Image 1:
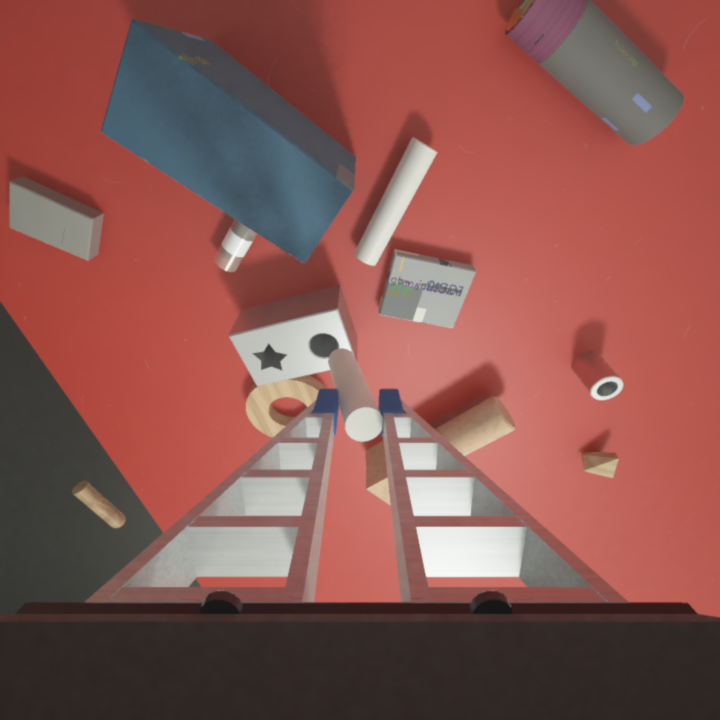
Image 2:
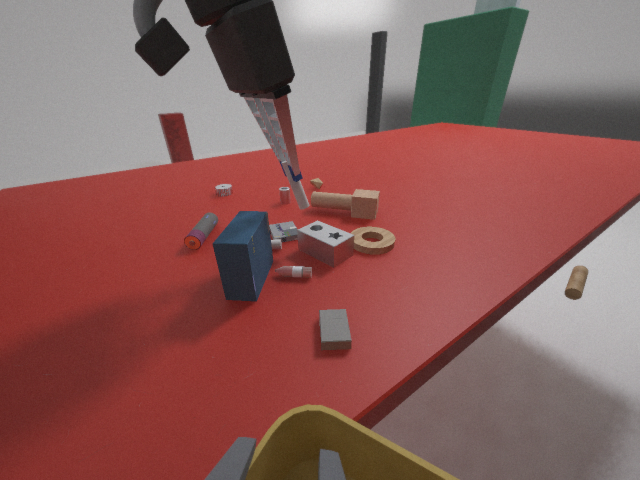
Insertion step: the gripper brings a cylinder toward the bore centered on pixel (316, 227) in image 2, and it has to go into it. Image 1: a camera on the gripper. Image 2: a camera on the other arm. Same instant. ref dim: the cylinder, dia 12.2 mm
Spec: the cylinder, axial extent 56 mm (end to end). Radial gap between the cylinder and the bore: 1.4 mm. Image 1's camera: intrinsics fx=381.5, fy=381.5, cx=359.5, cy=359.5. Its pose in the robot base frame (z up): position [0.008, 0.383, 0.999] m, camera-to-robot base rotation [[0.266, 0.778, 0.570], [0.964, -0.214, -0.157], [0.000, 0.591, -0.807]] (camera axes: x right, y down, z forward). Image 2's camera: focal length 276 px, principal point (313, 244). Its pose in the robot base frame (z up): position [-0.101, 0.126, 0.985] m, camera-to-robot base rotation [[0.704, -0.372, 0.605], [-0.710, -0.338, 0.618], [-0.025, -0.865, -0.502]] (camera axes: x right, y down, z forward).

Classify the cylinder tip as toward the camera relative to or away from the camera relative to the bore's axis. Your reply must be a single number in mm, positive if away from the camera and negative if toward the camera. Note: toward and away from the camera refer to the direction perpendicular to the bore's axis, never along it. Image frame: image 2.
4.9
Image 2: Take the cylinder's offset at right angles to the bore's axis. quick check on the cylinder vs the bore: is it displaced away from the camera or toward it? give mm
away from the camera, 4.9 mm
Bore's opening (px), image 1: (323, 346)
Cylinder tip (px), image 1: (341, 360)
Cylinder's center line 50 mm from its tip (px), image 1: (361, 415)
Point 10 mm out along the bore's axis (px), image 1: (322, 357)
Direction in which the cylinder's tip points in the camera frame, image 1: [-0.17, -0.36, 0.92]
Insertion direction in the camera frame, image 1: [0.00, -0.59, 0.81]
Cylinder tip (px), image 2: (304, 206)
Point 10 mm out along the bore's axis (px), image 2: (316, 220)
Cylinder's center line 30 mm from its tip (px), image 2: (295, 183)
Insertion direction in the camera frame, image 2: [0.03, 0.86, 0.50]
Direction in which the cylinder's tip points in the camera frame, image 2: [0.33, 0.83, 0.45]
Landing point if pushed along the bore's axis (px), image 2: (305, 226)
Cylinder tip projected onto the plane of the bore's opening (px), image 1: (343, 331)
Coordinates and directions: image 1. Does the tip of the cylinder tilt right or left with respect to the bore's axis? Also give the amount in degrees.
Left, 8°
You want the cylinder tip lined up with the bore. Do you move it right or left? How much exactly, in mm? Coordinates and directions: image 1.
Left, 9.3 mm
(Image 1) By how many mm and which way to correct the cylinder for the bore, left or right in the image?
9.3 mm left
